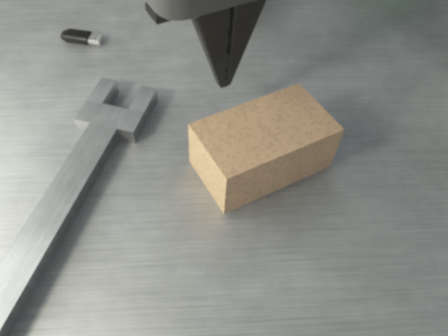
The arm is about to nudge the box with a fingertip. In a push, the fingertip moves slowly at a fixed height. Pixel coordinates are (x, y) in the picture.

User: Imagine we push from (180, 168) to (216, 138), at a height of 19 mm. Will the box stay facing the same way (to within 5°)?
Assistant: No
